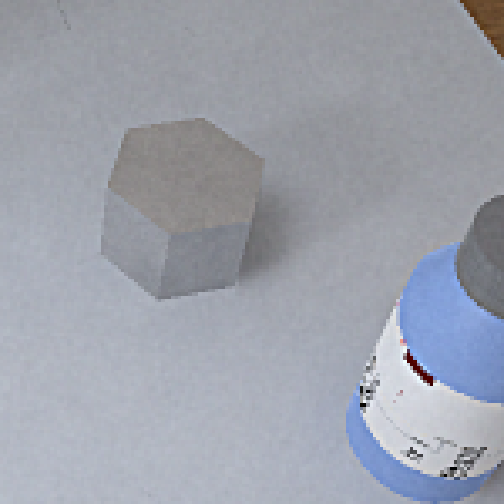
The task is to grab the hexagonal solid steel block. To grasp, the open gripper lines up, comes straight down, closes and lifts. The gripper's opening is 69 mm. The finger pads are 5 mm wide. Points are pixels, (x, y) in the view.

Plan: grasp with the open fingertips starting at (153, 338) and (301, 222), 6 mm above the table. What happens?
It slips out as the fingers close.
